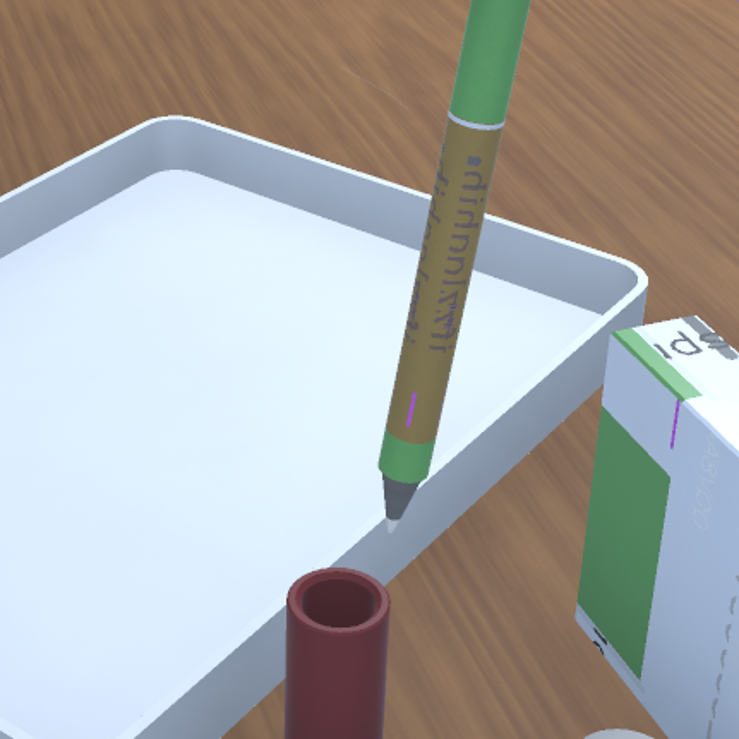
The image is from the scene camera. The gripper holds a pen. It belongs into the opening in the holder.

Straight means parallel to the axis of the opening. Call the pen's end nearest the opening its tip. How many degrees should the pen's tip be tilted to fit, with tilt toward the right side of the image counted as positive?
7°
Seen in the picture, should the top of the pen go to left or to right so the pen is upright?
left
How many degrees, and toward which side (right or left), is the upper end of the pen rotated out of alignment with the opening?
7° to the right
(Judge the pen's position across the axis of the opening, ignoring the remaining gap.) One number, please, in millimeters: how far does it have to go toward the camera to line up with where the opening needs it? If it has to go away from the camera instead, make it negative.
+8.0 mm
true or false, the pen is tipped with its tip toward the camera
true
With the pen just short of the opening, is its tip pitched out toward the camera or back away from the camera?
Out toward the camera
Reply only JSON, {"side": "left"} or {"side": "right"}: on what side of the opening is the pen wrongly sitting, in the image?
{"side": "right"}
